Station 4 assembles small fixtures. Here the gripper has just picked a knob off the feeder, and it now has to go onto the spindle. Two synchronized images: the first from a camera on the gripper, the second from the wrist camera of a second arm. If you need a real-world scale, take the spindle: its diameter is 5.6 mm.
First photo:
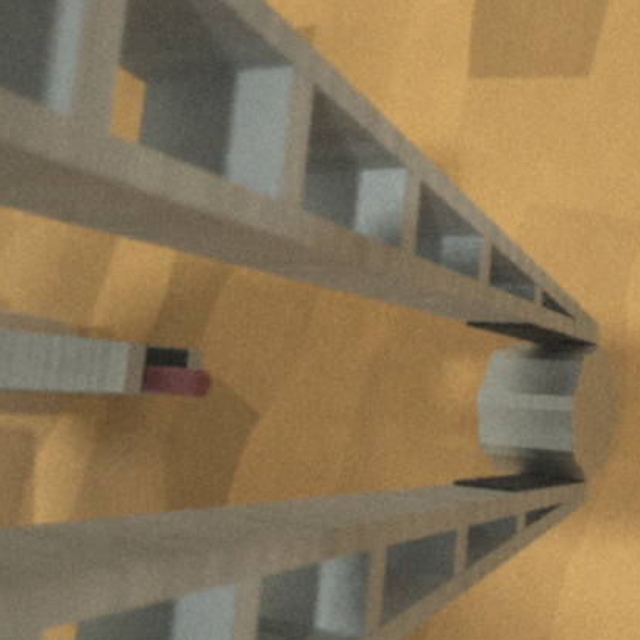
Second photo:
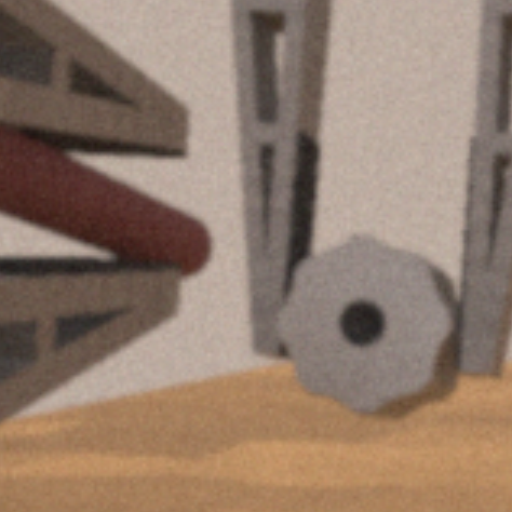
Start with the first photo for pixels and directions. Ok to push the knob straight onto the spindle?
Yes. It's lined up and straight, so guide it straight on.
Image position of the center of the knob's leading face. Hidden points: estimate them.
(505, 406)
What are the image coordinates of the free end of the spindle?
(203, 383)
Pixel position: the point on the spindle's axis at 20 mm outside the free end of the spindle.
(282, 389)
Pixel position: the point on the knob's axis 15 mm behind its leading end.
(587, 412)
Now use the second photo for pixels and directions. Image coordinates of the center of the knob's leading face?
(362, 323)
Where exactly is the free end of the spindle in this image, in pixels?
(184, 247)
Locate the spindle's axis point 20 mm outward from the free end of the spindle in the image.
(251, 276)
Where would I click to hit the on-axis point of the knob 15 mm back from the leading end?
(388, 334)
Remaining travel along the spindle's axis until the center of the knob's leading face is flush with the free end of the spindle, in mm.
67.7 mm
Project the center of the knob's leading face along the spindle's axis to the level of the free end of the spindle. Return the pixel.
(184, 247)
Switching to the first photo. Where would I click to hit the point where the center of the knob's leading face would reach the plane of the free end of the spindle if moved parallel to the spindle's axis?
(203, 383)
